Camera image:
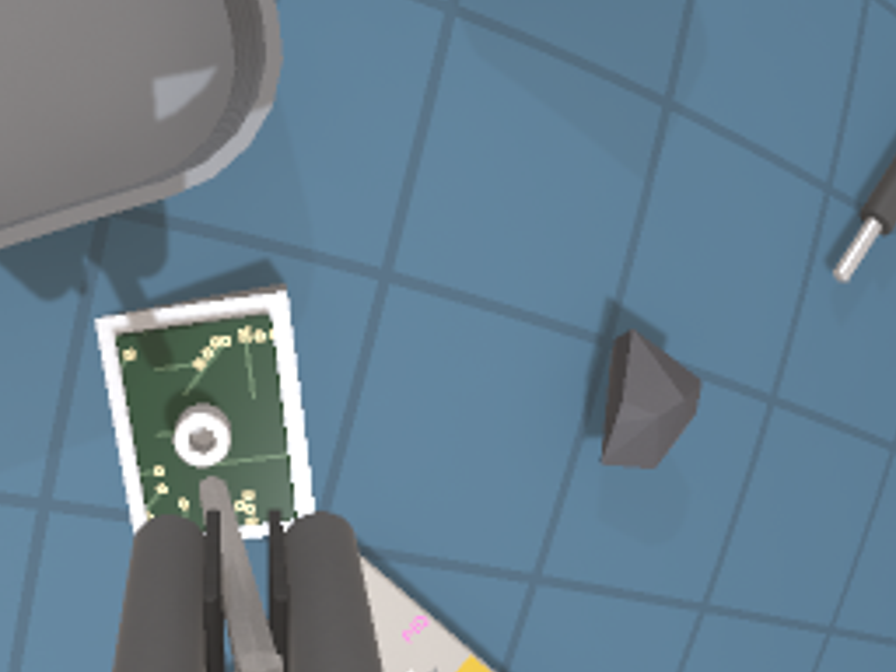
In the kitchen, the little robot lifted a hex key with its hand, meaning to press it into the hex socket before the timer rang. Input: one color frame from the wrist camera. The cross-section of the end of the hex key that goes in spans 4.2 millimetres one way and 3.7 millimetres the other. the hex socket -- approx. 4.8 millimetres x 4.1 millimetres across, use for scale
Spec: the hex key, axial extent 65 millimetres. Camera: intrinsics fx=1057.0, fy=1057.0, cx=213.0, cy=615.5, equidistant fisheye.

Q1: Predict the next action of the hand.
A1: Tilt the hex key's back end 5° left and 4° away from the camera, pivoting on its tip. Turn it 6° counterclockwise, as seen from its back end. Move the hex key 2.5 mm left and 0.7 mm towards the camera. Then push it straight in.
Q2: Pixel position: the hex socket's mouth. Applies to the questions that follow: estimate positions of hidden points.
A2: (201, 440)
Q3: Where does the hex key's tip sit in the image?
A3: (212, 488)
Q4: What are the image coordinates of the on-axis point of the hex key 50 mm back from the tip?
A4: (246, 626)
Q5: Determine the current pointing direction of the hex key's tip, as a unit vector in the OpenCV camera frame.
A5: [-0.07, -0.38, 0.92]
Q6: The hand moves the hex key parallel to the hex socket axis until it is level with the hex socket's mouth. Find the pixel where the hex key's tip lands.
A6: (216, 447)
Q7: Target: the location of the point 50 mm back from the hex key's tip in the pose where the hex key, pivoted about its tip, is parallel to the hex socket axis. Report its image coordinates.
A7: (195, 654)
